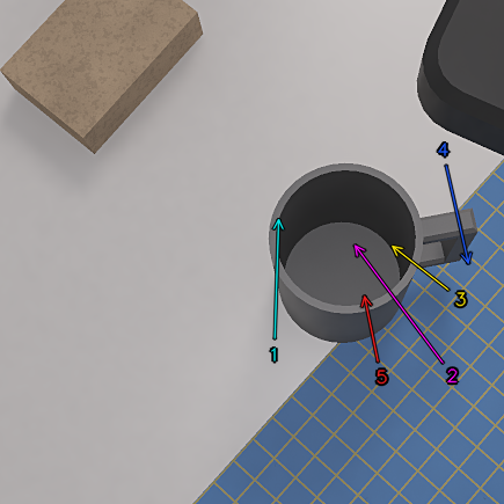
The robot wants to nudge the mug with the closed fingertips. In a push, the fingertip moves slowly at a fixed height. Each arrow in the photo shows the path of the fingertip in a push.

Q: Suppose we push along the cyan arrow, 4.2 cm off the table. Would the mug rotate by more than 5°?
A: Yes

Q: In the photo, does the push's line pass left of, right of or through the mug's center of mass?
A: Left of it

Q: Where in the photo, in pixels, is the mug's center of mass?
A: [355, 260]

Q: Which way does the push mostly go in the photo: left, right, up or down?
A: up

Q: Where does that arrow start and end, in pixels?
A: From [274, 338] to [278, 219]
